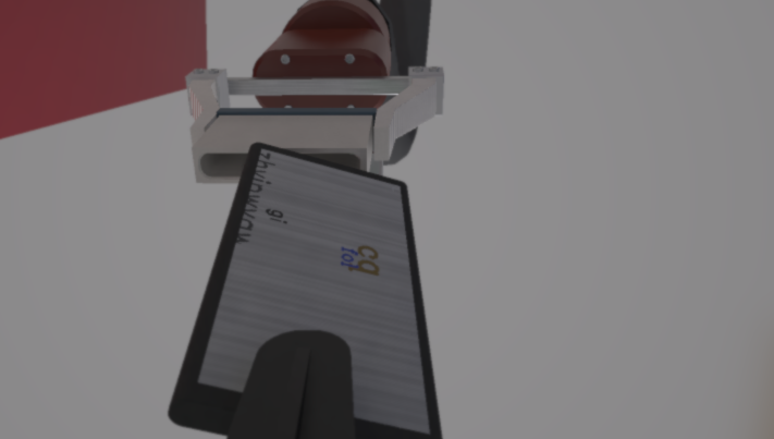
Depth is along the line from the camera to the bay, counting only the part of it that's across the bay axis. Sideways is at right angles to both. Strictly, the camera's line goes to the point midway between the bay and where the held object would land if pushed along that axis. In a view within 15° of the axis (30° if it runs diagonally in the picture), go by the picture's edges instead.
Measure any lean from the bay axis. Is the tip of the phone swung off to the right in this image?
No.
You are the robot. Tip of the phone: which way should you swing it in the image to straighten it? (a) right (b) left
a
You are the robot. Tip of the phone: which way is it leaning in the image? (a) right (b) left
b
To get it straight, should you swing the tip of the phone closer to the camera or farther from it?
farther
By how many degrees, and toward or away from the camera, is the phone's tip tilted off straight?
4 degrees, toward the camera.
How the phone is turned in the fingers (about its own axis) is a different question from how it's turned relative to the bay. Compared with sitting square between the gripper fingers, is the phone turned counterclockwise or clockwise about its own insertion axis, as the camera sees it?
Clockwise
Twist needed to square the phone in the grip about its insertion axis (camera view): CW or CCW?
CCW
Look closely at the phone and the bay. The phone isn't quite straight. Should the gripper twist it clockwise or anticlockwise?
anticlockwise
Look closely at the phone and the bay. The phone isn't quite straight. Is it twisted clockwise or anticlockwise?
clockwise
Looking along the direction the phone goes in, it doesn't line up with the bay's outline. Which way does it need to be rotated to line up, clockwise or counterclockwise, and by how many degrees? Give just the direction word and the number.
counterclockwise 19
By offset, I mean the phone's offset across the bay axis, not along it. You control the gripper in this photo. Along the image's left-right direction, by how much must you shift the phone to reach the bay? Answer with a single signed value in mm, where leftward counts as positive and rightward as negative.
+17.8 mm
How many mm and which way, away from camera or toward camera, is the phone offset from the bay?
7.2 mm toward the camera.
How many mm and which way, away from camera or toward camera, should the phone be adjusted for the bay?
7.2 mm away from the camera.
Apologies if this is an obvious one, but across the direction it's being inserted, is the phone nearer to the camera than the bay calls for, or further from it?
nearer
